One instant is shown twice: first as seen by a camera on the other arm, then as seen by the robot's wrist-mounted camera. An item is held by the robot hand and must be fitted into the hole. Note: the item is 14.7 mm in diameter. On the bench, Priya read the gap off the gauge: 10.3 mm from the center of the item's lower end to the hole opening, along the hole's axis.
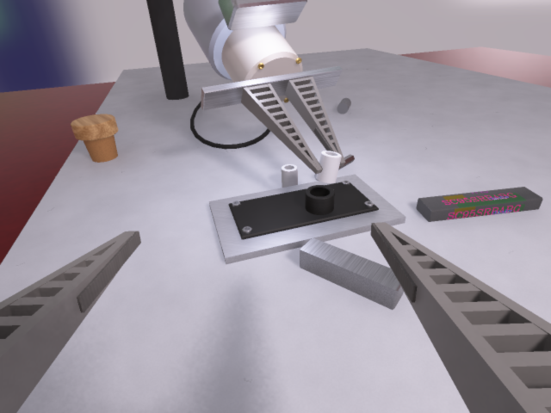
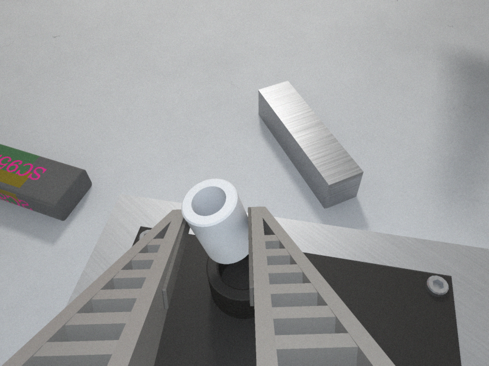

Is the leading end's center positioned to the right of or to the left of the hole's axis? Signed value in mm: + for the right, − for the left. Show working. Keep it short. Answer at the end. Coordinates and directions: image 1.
Leading end at (325, 179), hole at (319, 191)
Gap along the axis ≈ 10.3 mm
Pushed straight in, it lands at (325, 191)
Its miss has a component of 5.5 px to the right
Scale that way ≈ 1.33 px/mm
Offset = 5.5 / 1.33 = 4.1 mm
=> 4.1

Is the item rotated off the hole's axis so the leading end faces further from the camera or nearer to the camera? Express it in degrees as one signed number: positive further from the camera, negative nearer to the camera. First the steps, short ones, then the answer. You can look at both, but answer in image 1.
If it were straight, the item would be seen about 63° from end-on
It's seen about 71° from end-on
Its back end leans 71 - 63 = 8° further from the camera, so its leading end points nearer to the camera
=> -8
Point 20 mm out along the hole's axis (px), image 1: (320, 167)
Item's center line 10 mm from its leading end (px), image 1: (328, 166)
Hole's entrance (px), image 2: (243, 264)
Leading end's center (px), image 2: (230, 240)
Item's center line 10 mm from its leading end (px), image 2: (219, 221)
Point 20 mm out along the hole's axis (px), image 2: (240, 228)
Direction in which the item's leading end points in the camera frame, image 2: [0.24, 0.61, 0.76]
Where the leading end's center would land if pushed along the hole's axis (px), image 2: (232, 258)

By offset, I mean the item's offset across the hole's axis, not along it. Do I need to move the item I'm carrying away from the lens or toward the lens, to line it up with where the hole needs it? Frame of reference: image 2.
I need to move it toward the lens.

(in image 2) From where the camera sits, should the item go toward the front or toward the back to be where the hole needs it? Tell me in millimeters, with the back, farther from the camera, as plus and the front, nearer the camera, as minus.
-2.7 mm
